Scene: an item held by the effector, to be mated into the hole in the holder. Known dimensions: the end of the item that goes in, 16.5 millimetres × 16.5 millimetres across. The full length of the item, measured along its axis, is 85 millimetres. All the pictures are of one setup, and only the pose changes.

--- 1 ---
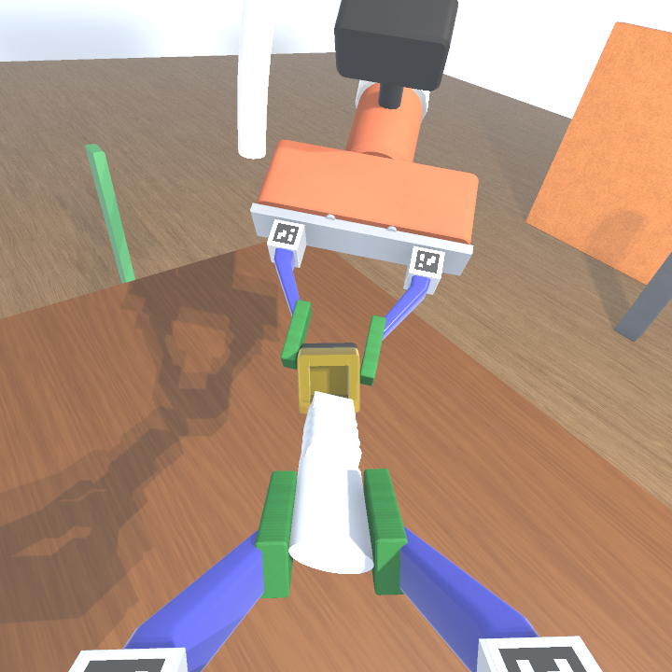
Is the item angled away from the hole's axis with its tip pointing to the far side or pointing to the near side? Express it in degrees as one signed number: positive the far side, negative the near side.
0
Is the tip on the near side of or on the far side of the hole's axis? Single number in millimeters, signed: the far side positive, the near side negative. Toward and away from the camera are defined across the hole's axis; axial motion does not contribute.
+4.6
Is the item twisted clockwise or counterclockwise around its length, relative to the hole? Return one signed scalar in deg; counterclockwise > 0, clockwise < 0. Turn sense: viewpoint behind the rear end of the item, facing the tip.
-15
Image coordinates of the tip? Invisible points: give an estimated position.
(329, 412)
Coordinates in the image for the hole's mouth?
(329, 384)
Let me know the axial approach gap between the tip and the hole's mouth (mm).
21.1

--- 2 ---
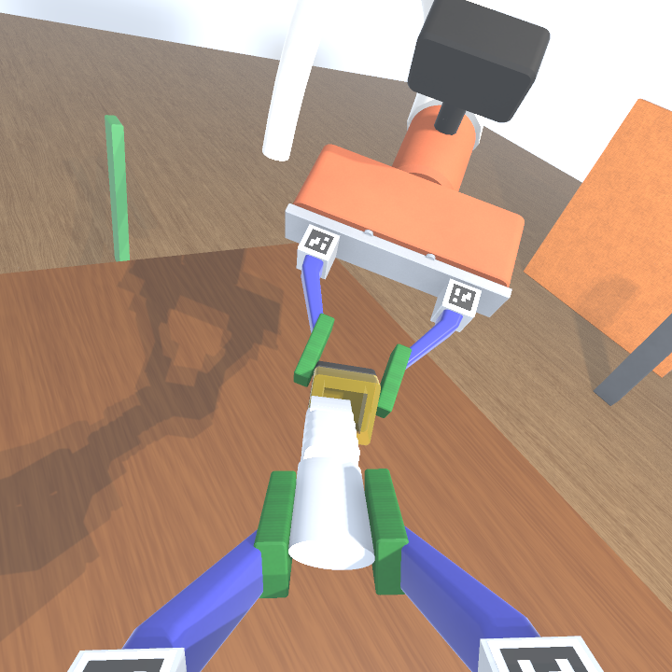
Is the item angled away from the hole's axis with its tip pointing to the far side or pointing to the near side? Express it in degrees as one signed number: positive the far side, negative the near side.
0
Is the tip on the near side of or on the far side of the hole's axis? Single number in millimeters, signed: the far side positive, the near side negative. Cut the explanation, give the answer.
+0.7
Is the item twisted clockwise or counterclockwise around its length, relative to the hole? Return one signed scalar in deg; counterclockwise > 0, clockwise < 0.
+2
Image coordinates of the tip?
(328, 415)
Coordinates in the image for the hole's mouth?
(342, 410)
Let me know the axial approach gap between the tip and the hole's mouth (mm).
2.3

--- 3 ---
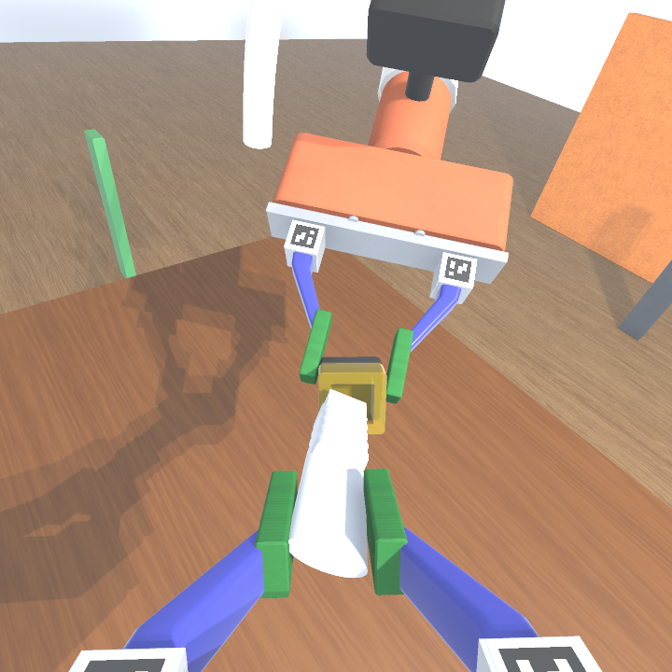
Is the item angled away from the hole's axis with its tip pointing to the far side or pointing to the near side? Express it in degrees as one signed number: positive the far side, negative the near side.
+2
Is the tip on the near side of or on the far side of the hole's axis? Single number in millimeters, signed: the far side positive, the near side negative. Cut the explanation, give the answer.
+1.5
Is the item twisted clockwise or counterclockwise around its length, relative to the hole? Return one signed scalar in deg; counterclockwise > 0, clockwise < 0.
-22
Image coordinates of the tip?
(341, 411)
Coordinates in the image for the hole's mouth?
(352, 404)
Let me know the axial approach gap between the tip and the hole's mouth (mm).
3.0

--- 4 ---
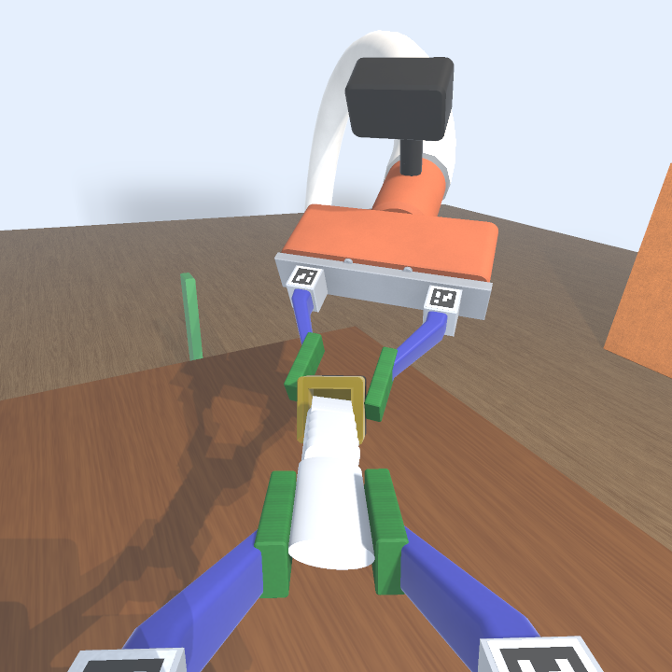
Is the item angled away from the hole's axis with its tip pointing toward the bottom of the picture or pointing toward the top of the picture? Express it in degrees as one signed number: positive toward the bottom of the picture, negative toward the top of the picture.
-15
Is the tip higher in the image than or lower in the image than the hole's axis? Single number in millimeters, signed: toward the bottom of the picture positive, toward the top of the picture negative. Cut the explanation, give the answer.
+1.9
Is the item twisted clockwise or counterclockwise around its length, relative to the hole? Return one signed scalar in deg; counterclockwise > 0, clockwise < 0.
-9
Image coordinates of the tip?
(329, 415)
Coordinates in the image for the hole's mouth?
(329, 410)
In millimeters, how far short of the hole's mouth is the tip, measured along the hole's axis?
Can't tell exactly from nearly end-on: roughly 0 to 12 mm. A side view would settle it.

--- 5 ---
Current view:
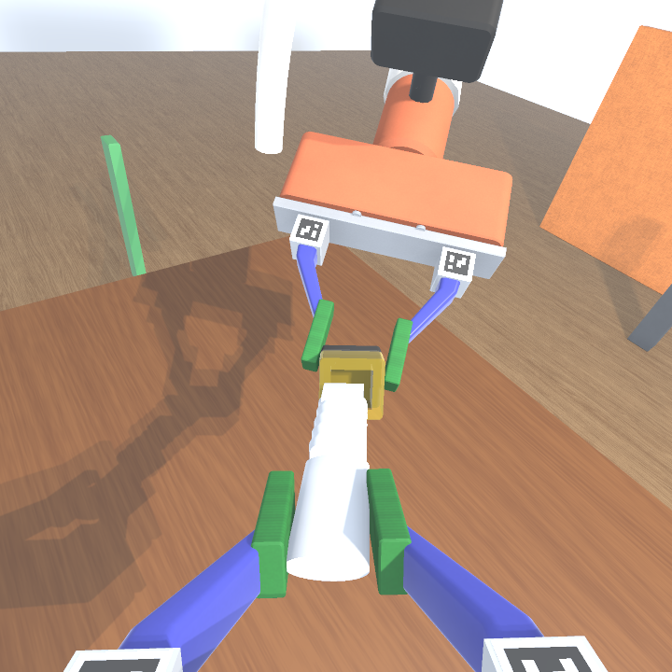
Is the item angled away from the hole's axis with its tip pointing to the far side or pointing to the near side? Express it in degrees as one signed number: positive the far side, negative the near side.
-6
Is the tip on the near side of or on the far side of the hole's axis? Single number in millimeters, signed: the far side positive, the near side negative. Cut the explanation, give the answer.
0.0
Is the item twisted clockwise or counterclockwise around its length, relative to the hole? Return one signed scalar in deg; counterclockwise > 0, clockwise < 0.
+2
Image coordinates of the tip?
(344, 400)
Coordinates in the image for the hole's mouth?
(351, 389)
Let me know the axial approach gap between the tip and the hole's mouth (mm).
11.3

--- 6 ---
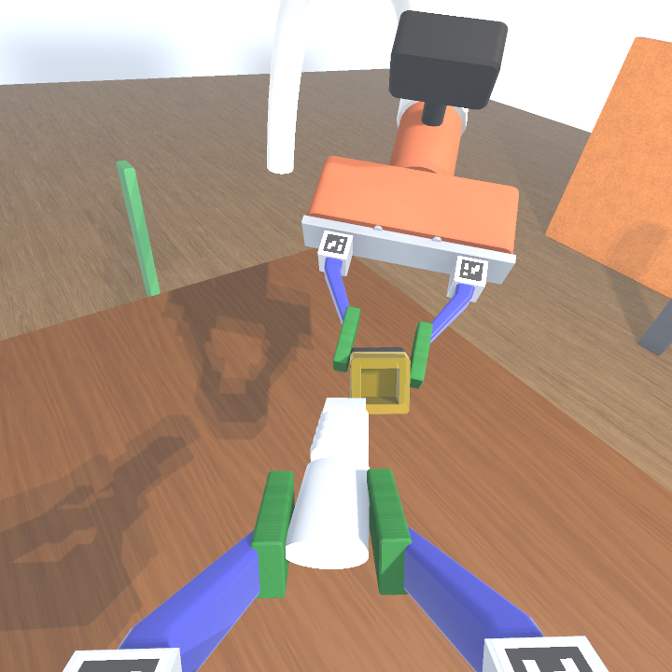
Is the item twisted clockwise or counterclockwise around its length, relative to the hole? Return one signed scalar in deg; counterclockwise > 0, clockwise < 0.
0
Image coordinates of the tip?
(346, 415)
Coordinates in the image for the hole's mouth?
(380, 386)
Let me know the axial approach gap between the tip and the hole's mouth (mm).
30.5

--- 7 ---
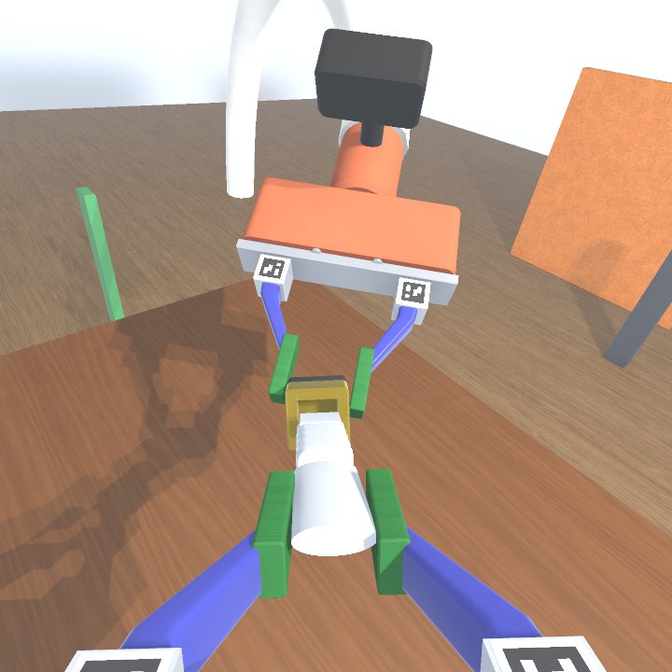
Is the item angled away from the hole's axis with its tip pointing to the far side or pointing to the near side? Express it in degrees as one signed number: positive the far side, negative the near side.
+4
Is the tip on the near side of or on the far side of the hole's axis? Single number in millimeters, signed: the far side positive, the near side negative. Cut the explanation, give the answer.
+0.4
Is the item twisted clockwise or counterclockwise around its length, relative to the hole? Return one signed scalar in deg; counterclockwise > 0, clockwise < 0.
-1
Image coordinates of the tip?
(319, 430)
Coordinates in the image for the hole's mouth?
(318, 419)
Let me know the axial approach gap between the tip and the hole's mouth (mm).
13.3

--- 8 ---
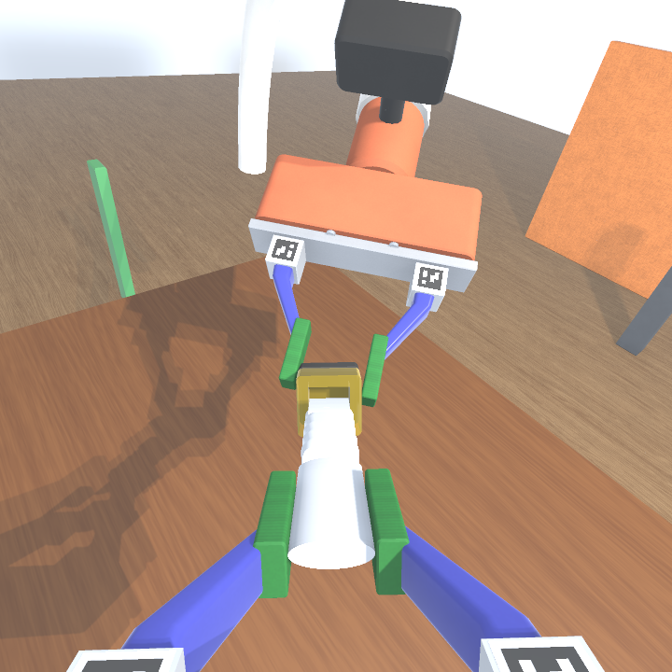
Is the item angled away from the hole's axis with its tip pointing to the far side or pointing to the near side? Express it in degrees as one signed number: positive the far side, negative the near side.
0
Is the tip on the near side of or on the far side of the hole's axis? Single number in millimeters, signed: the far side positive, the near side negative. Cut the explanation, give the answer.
0.0
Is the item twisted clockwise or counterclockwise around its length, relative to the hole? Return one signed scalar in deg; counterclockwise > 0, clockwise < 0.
0
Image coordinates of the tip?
(329, 415)
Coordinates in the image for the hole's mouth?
(329, 406)
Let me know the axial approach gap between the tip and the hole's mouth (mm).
10.4
